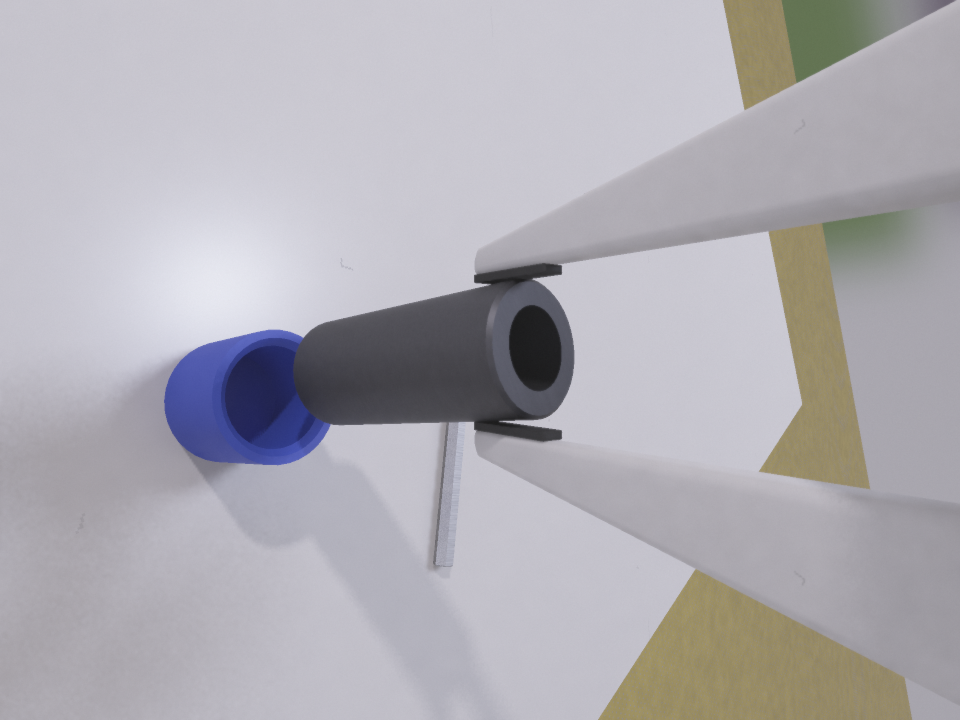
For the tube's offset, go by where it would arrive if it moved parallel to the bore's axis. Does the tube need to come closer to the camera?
Yes.

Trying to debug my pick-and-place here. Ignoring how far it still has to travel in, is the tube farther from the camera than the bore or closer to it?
Farther

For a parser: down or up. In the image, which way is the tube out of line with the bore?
up
